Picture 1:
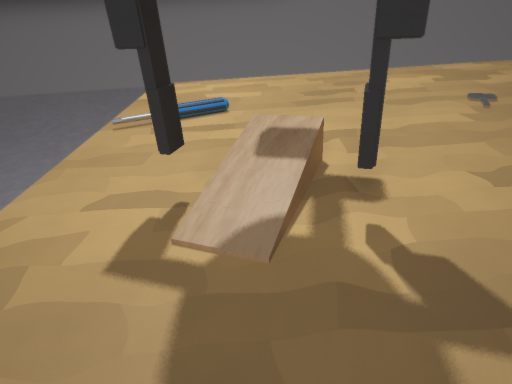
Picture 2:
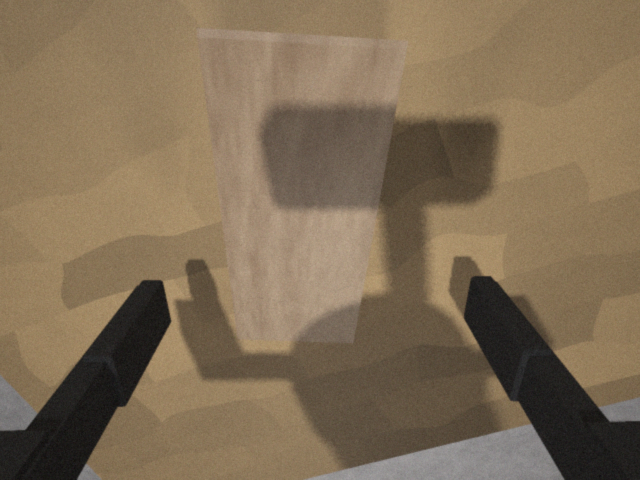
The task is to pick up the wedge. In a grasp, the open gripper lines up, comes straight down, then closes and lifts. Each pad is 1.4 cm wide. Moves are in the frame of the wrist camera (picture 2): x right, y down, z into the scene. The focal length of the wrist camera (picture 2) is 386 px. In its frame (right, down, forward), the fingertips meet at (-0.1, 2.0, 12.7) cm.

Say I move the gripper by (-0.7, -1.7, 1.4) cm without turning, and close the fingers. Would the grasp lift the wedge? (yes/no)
yes

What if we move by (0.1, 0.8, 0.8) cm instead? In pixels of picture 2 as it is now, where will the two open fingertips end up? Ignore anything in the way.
(180, 319) and (460, 316)

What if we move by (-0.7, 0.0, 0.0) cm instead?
(145, 301) and (444, 297)

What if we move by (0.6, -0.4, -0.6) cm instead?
(178, 291) and (492, 288)

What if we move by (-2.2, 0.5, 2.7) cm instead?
(139, 303) and (386, 300)

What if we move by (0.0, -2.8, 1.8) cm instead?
(187, 218) and (448, 215)

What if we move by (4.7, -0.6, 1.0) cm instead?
(311, 280) and (587, 277)
